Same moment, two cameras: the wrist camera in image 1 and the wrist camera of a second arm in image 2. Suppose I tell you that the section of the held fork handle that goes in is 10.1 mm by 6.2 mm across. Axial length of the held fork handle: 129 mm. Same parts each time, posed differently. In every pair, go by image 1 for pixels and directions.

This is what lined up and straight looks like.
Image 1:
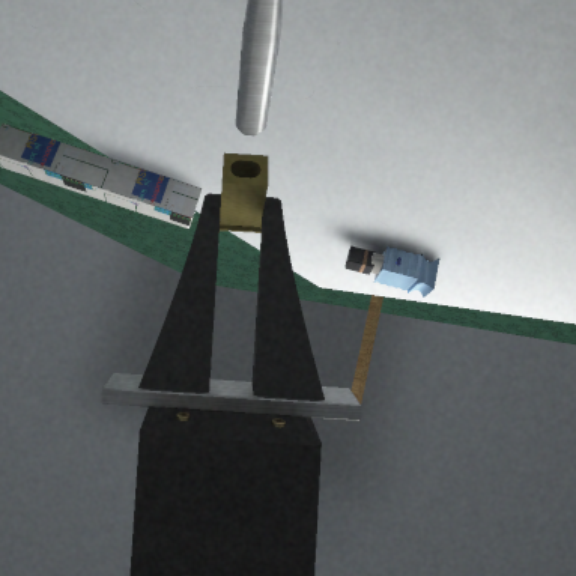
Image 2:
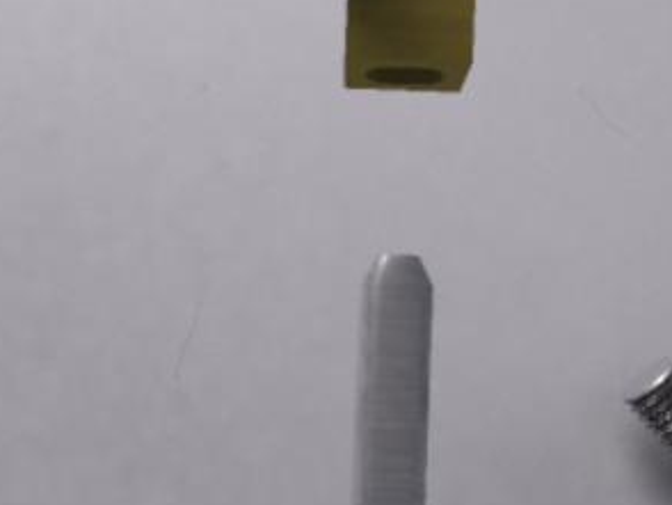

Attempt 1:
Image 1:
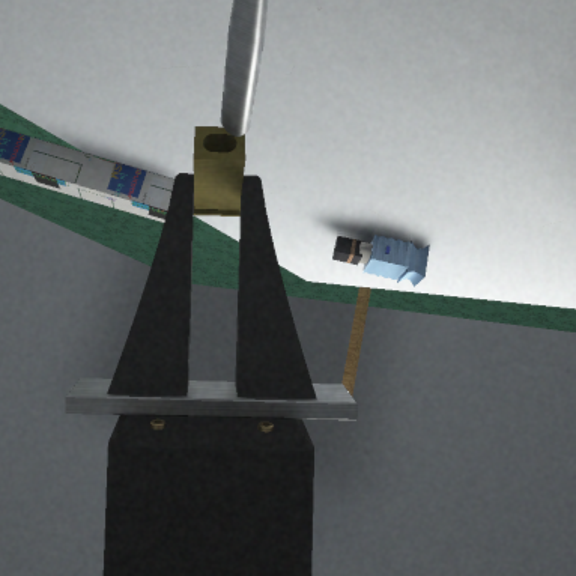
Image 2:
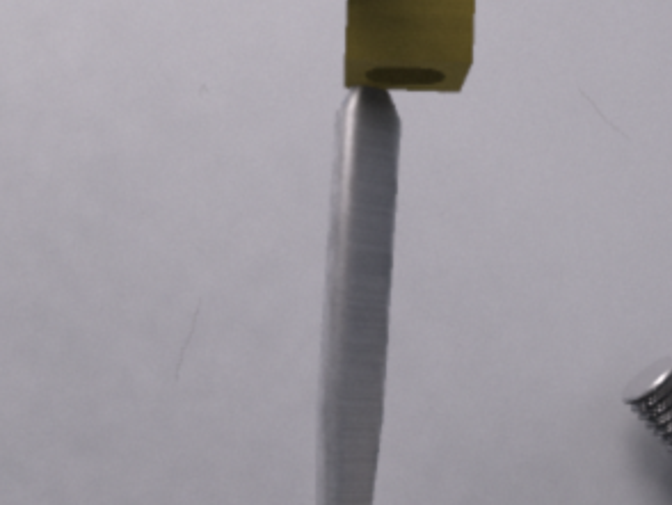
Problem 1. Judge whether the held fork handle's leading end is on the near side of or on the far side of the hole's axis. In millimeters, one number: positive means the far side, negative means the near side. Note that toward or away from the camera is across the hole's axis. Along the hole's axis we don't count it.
5
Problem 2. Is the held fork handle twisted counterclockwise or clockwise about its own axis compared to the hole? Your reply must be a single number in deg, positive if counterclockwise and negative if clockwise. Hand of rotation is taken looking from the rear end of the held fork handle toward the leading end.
-30

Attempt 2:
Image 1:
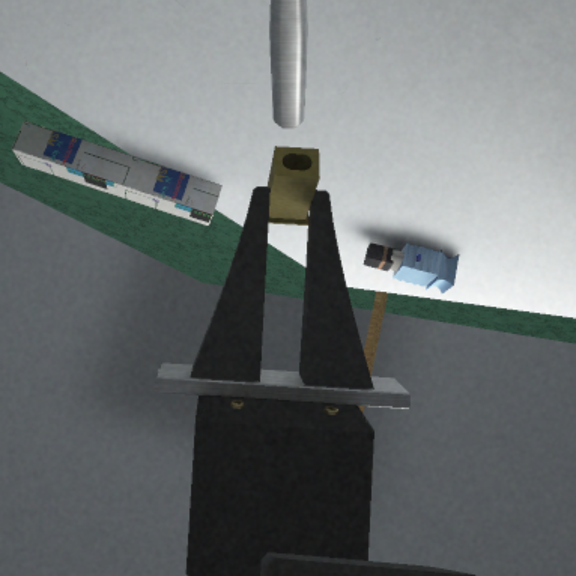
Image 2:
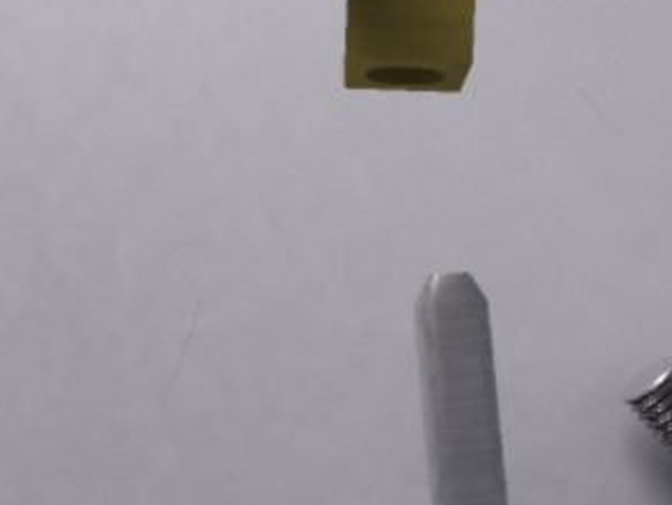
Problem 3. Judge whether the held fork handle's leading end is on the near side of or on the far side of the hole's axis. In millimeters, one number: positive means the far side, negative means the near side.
-4
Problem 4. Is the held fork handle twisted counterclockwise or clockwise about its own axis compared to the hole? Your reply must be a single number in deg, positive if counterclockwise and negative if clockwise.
0

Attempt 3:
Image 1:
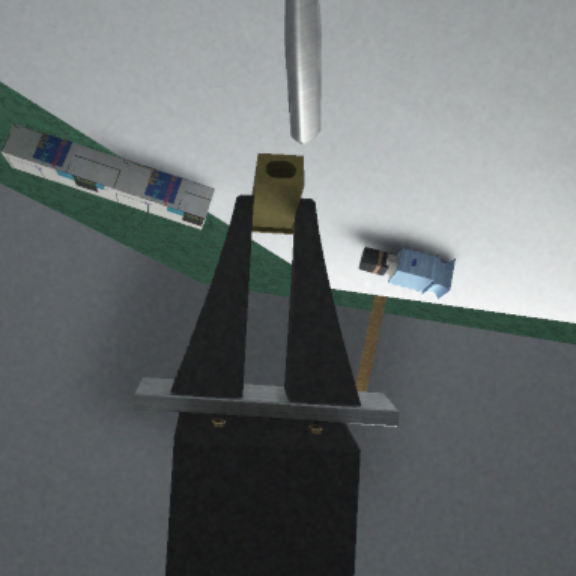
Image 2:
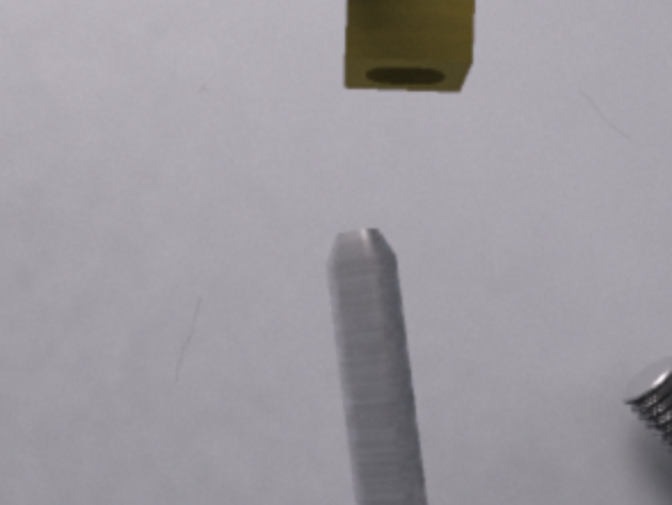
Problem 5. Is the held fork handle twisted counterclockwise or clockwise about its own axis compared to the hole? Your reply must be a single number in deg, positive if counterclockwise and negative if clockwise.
26
